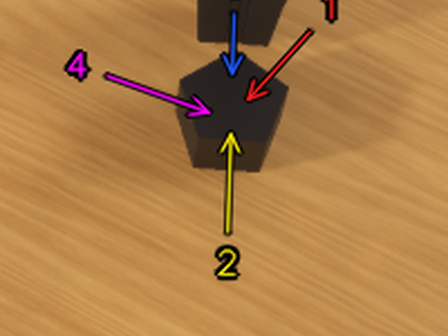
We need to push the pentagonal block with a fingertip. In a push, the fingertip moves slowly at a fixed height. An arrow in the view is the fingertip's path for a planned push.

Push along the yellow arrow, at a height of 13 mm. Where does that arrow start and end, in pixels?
From [227, 232] to [230, 134]

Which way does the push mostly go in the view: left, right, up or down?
up

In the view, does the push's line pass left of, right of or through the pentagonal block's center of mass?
Through it

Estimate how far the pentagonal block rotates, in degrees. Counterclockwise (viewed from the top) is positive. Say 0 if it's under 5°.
0
